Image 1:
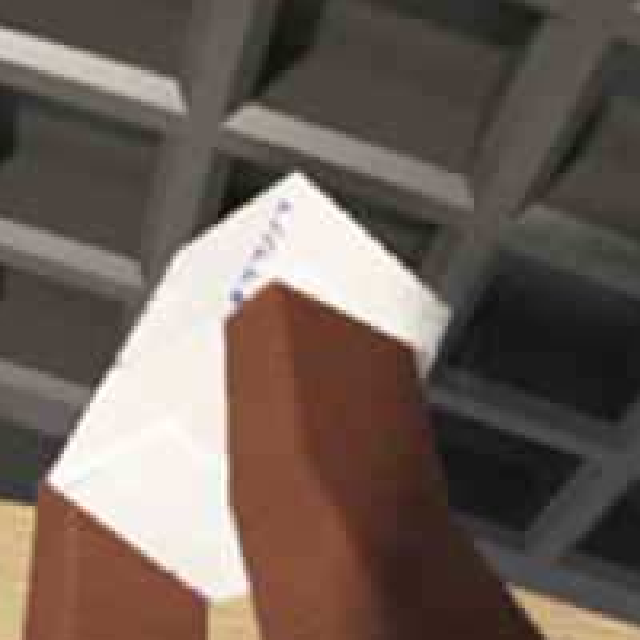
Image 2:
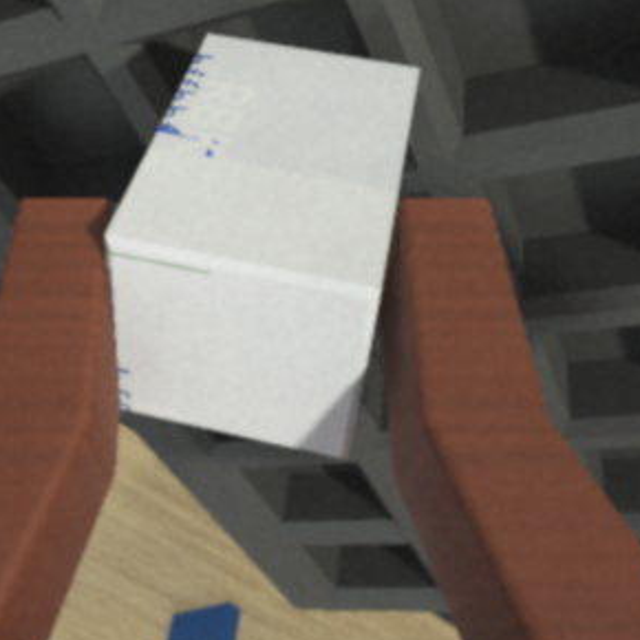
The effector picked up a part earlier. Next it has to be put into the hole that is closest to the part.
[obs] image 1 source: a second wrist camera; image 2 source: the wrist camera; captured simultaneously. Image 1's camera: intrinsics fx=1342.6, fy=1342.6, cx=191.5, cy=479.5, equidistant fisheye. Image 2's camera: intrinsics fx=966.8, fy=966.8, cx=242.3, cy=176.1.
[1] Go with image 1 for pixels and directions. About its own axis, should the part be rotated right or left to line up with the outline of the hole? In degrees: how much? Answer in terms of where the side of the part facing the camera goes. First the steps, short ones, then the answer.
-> Across its leading end, its midline runs from (240, 214) to (380, 336)
Matched to the hole, that would run from (223, 236) to (400, 317)
So it's rolled about 26° right
So: Left, 26°
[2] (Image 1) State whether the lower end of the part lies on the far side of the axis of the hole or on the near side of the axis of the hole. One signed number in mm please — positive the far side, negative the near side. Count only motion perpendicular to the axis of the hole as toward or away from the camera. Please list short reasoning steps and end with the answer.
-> Image 1: leading end at (312, 276), hole at (309, 267)
Image 2: leading end at (304, 133), hole at (269, 109)
Let g be the gap along the axis, d the offset away from image 1's camera, and s the offset to the right in image 1
s ≈ 0.6 mm
In image 1 it looks 0.8 mm out along the axis: 0.77 g + 0.64 d = 0.8
In image 2 it looks 4.1 mm across the axis (right is positive): -0.8 d + 0.6 s = 4.1
Solving: g = 4.9 mm, d = -4.7 mm
So: -4.7
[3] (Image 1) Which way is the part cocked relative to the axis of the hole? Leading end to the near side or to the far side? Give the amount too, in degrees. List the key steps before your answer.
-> If it were straight, the part would be seen about 51° from end-on
It's seen about 51° from end-on
Its tail end leans 51 - 51 = 0°
So: 0°
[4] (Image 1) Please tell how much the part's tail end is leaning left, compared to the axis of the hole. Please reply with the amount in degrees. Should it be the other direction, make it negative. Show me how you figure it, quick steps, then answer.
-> Leading end at (312, 276)
30 mm back along its center line: (198, 510)
If it were straight, that would be at (239, 526)
The difference has a component of 43.8 px left
At about 11.08 px/mm, that's 43.8 / 11.08 = 4.0 mm
Its tail end leans asin(4.0 / 30) = 8° that way, so its leading end points right
So: 8
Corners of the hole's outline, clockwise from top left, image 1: (229, 167), (439, 238), (378, 356), (193, 294)
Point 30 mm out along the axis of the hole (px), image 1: (239, 502)
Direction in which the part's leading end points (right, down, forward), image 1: [0.39, -0.78, 0.48]
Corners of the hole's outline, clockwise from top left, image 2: (136, 55), (328, 5), (397, 160), (222, 193)
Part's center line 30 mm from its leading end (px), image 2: (237, 344)
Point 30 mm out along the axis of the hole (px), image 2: (217, 330)
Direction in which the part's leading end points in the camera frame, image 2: [0.23, -0.61, 0.75]
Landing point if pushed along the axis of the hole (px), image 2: (310, 102)
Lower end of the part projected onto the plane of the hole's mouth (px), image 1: (322, 241)
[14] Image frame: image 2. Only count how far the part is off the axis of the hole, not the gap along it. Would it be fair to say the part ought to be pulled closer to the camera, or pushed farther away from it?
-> pushed
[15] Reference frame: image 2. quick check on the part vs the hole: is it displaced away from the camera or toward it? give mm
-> toward the camera, 2.2 mm
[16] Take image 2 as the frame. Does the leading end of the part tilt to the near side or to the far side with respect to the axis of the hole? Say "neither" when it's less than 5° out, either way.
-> Far side
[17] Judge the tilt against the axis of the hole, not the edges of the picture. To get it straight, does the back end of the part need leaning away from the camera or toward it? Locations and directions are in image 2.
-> Away from the camera
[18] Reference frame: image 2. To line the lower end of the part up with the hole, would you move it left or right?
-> Left
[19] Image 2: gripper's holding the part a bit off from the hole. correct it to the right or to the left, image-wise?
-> to the left
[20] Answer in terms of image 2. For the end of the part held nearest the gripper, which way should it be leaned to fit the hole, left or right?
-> right
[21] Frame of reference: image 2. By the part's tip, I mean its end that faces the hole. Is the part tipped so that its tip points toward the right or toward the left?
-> Its tip points toward the right.
